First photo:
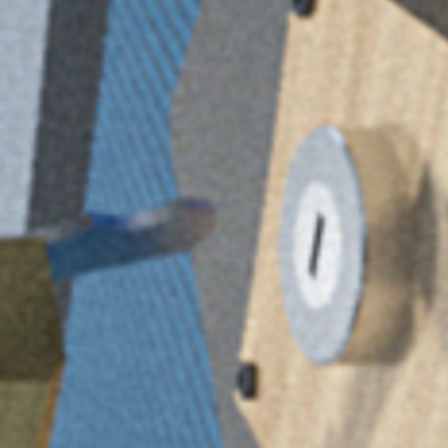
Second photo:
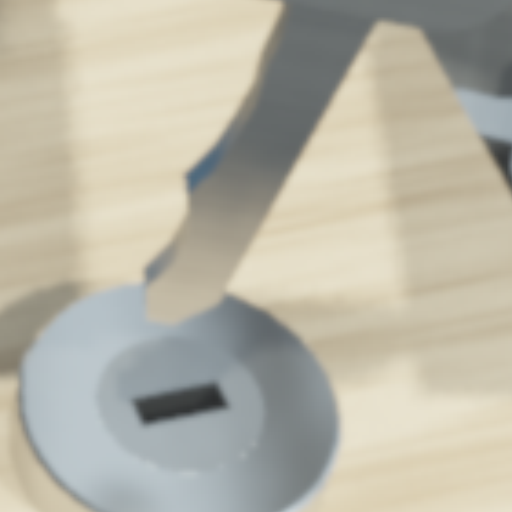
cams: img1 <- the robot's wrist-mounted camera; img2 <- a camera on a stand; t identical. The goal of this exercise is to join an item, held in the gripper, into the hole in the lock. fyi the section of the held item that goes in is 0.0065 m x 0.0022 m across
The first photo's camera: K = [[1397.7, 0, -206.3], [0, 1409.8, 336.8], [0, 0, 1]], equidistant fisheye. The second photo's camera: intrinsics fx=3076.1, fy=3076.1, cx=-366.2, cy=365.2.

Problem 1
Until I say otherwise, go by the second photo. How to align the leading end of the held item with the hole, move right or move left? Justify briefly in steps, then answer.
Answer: Tip at (158, 311), hole at (180, 404)
Gap along the axis ≈ 11.8 mm
Pushed straight in, it lands at (134, 408)
Its miss has a component of 43.0 px left
Scale that way ≈ 13.6 px/mm
Offset = 43.0 / 13.6 = 3.2 mm
So: Right
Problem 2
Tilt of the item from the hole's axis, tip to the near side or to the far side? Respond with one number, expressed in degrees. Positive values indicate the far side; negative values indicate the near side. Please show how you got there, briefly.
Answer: If it were straight, the item would be seen about 39° from end-on
It's seen about 48° from end-on
Its back end leans 48 - 39 = 9° to the far side, so its tip points to the near side
So: -9
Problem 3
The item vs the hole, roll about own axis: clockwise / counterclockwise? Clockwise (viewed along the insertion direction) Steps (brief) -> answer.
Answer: Across its tip, its midline runs from (145, 308) to (171, 313)
Matched to the hole, that would run from (146, 311) to (170, 310)
So it's rolled about 17° clockwise
So: Clockwise
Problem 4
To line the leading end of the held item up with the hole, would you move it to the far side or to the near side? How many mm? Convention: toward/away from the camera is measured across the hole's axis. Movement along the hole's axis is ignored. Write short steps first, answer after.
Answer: The second photo: tip at (158, 311), hole at (180, 404)
The first photo: tip at (214, 213), hole at (317, 245)
Let g be the gap along the axis, d the offset away from the second photo's camera, and s the offset to the right in the second photo
s ≈ -3.2 mm
In the second photo it looks 6.0 mm out along the axis: 0.61 g + 0.79 d + 0.01 s = 6.0
In the first photo it looks 10.3 mm out along the axis: 0.93 g - 0.2 d + 0.3 s = 10.3
Solving: g = 11.8 mm, d = -1.5 mm
So: 1.5 mm to the far side
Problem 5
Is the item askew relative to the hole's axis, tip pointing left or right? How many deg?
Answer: 11 deg left
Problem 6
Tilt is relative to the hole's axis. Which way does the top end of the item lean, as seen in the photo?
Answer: Right
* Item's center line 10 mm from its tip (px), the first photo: (117, 234)
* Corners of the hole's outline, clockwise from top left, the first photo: (318, 208), (326, 219), (315, 282), (307, 271)
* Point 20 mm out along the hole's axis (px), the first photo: (129, 242)
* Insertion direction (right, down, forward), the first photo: [1.00, 0.00, 0.00]
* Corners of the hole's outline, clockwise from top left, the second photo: (130, 399), (217, 381), (230, 408), (142, 426)
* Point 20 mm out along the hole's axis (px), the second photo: (225, 234)
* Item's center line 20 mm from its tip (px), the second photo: (265, 115)
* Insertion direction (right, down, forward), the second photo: [-0.02, 0.60, 0.80]
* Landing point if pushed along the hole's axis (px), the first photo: (323, 216)
